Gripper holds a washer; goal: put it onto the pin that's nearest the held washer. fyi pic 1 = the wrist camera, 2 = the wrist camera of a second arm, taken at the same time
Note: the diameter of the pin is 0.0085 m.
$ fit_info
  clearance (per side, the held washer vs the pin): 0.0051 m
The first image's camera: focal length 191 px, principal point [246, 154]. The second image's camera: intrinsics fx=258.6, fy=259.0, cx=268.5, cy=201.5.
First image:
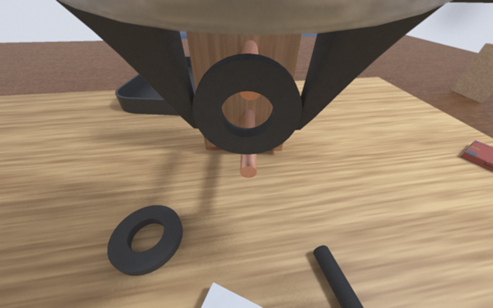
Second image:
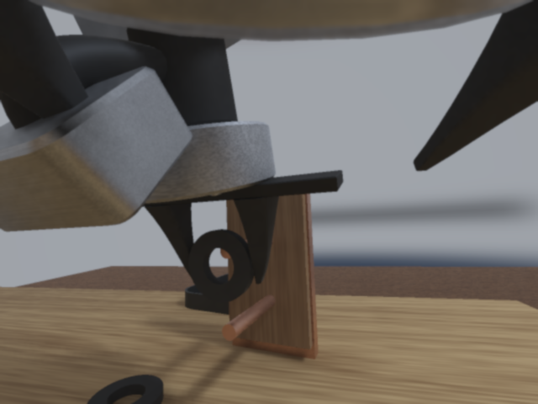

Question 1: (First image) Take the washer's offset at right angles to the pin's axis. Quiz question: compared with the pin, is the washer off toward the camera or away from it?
Away from it
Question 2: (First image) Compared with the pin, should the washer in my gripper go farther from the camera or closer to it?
It should go closer to the camera.
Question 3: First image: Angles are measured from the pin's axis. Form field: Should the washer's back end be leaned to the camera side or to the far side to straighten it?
The back end should be leaned 3° to the camera side.
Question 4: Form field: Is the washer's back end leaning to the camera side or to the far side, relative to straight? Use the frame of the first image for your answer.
The back end leans 3° to the far side.
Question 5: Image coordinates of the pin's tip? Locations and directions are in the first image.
[250, 88]
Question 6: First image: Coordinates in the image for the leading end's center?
[247, 107]
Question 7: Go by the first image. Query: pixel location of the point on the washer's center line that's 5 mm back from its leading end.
[247, 115]
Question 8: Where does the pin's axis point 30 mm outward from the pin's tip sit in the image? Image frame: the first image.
[251, 140]
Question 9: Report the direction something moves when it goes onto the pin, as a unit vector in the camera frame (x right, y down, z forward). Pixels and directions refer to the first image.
[0.01, -0.66, 0.75]
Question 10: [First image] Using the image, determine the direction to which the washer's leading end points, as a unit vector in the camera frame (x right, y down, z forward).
[0.00, -0.71, 0.71]
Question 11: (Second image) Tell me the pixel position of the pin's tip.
[226, 251]
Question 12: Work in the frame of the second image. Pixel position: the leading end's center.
[224, 263]
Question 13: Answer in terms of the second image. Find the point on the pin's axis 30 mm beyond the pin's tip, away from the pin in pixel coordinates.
[189, 259]
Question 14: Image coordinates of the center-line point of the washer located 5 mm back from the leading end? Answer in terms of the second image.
[218, 265]
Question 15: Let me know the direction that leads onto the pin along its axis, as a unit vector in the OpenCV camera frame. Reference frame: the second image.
[0.39, 0.05, 0.92]
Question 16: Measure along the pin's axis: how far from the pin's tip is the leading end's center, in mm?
1 mm
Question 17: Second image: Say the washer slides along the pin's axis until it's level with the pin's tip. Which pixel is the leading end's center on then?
[225, 263]
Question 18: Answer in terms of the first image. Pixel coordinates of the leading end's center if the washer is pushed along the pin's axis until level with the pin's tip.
[247, 106]
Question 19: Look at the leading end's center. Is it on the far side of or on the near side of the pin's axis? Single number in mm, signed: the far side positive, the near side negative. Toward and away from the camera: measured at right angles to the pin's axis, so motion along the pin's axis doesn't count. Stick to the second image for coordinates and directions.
3
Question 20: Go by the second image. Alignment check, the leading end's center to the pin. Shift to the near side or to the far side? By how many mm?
Near side, 3 mm
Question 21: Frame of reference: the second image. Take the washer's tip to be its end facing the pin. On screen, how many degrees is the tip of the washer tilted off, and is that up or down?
4°, up
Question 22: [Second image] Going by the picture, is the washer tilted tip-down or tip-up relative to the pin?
tip-up
